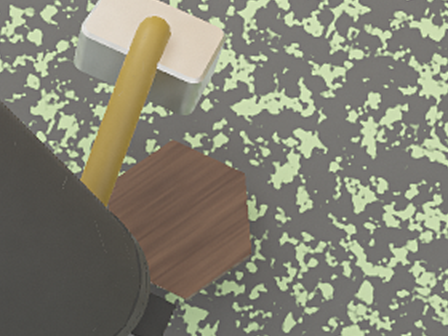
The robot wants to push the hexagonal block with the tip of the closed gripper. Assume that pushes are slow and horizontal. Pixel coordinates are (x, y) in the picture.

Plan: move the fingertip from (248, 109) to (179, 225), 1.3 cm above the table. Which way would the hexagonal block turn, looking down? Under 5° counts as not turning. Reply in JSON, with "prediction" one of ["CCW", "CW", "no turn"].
{"prediction": "no turn"}
